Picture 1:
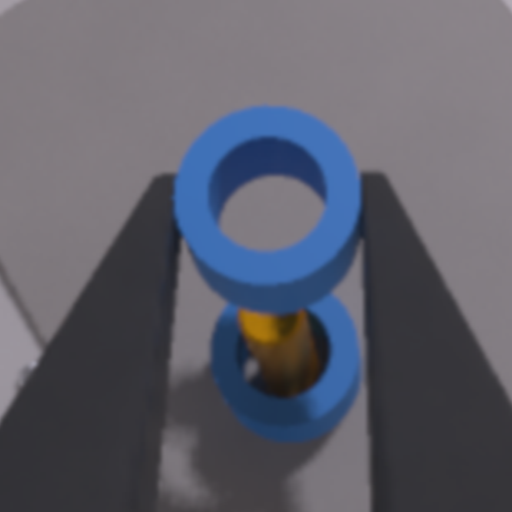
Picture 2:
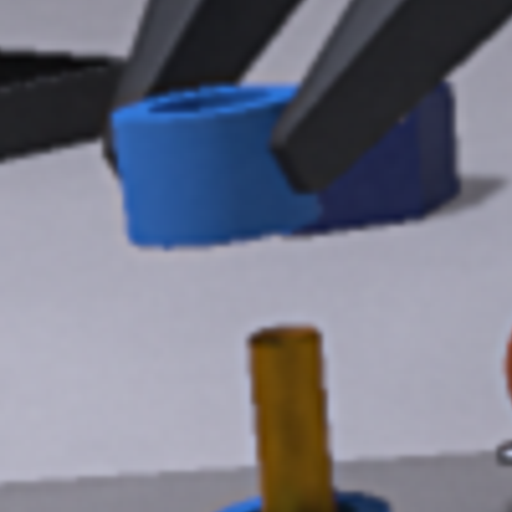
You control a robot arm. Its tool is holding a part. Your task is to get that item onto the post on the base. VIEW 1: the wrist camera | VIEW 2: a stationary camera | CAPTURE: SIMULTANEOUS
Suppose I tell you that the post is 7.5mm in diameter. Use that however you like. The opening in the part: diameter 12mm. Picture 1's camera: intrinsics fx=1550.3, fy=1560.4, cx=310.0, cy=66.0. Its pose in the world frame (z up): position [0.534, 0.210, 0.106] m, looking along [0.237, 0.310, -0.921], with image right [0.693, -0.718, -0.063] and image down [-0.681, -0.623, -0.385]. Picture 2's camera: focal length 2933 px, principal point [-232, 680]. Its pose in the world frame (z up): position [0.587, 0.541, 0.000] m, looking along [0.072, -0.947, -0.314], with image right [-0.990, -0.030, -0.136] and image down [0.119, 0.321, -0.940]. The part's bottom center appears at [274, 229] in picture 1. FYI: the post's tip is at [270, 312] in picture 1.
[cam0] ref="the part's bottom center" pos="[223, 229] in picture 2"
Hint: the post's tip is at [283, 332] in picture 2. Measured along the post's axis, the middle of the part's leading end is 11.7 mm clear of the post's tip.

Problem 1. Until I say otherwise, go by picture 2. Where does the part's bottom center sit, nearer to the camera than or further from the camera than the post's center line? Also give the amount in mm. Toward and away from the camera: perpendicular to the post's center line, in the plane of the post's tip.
3.9 mm nearer

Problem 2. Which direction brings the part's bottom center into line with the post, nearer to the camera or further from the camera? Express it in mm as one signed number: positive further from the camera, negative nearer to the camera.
+3.9

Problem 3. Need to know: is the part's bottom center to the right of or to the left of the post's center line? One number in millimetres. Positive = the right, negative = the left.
-5.0

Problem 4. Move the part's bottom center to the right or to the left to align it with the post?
right

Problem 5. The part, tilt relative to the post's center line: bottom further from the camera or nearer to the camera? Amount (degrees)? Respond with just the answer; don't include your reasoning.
1° nearer
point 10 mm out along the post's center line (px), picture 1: [262, 290]
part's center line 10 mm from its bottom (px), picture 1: [268, 200]
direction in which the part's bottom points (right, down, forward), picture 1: [0.04, 0.39, 0.92]
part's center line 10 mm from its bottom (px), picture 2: [211, 127]
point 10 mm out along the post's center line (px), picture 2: [275, 233]
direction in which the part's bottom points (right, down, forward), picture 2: [0.16, 0.94, 0.29]
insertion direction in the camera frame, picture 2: [0.14, 0.94, 0.31]
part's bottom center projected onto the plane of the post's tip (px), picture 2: [233, 346]
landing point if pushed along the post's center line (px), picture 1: [282, 259]
